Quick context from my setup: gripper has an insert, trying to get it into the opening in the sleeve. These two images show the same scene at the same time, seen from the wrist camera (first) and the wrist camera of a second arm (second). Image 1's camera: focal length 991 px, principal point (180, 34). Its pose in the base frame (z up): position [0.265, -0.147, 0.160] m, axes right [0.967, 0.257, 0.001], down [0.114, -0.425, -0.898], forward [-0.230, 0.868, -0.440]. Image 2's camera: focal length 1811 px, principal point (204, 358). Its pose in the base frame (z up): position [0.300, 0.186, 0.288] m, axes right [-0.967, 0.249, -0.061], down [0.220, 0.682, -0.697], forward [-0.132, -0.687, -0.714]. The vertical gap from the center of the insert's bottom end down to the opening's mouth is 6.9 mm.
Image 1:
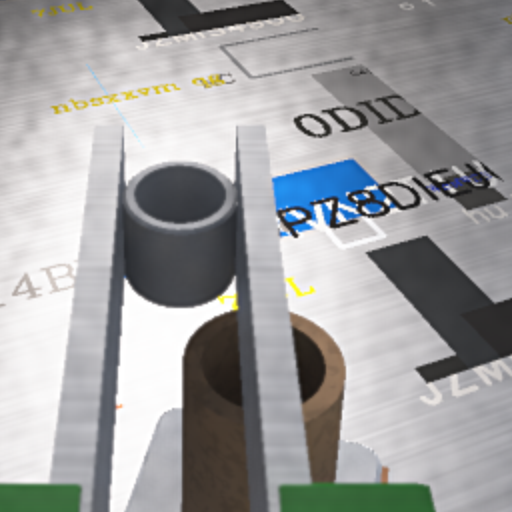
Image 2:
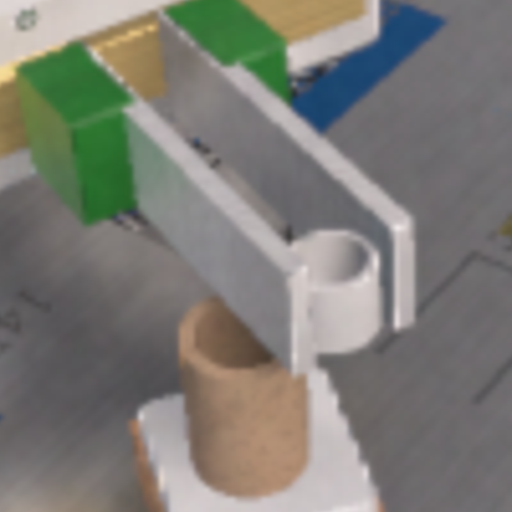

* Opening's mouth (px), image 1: (263, 362)
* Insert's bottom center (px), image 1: (179, 268)
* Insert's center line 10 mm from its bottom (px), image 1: (180, 217)
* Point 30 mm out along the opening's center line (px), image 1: (272, 189)
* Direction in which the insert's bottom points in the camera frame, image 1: [0.00, 0.87, 0.50]
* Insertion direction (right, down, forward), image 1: [0.00, 0.90, 0.44]
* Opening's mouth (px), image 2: (242, 334)
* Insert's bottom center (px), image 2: (334, 321)
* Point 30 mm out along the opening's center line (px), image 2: (234, 209)
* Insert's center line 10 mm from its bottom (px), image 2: (331, 278)
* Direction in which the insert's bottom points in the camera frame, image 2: [0.09, 0.73, 0.67]
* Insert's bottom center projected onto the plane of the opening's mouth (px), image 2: (334, 349)
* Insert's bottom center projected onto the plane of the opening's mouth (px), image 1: (179, 304)
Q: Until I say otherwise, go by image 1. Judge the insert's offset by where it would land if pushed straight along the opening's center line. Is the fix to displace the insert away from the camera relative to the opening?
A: No
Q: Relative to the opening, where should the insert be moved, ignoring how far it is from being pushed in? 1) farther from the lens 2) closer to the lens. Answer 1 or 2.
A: 2
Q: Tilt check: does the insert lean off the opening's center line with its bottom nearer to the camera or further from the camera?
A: Further
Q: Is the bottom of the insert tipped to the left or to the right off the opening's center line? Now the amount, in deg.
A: 0.3° left
